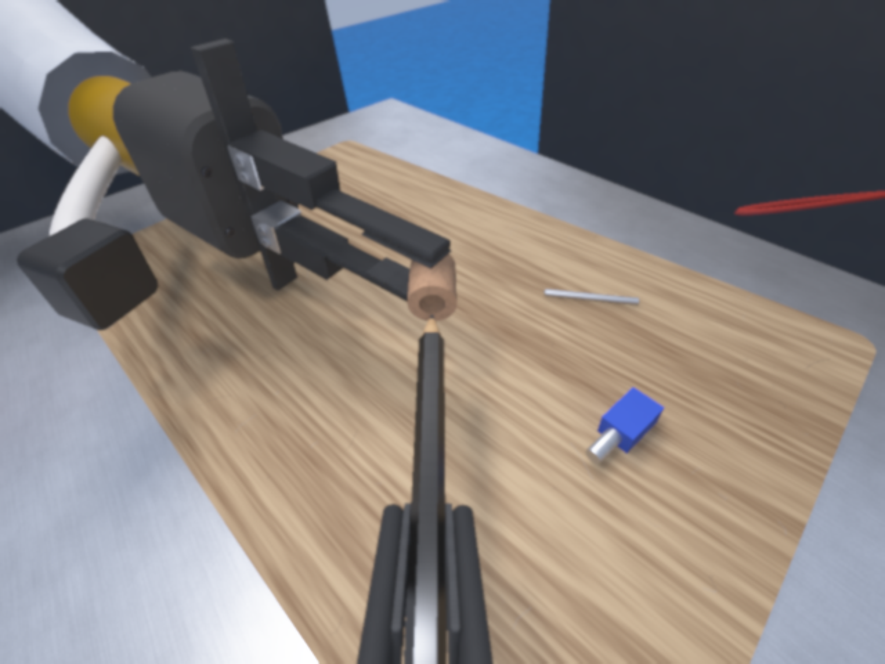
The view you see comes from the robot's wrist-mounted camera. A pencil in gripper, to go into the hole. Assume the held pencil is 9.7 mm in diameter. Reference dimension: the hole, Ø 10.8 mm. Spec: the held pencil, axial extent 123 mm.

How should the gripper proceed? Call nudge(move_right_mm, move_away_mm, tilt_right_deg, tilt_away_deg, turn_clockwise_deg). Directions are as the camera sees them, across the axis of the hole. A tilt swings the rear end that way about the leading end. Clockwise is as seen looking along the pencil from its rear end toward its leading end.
nudge(0.0, 0.0, 0, 0, 0)
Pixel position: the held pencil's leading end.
[432, 315]
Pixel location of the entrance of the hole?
[432, 304]
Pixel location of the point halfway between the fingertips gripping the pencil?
[427, 524]
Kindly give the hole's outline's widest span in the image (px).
27 px
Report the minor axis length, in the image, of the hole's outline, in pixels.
19 px
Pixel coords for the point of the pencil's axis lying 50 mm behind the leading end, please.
[429, 428]
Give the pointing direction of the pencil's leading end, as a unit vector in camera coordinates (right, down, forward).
[0.00, -0.74, 0.67]
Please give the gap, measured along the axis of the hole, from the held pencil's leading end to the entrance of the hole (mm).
6.2 mm
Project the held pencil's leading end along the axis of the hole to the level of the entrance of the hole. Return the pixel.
[432, 304]
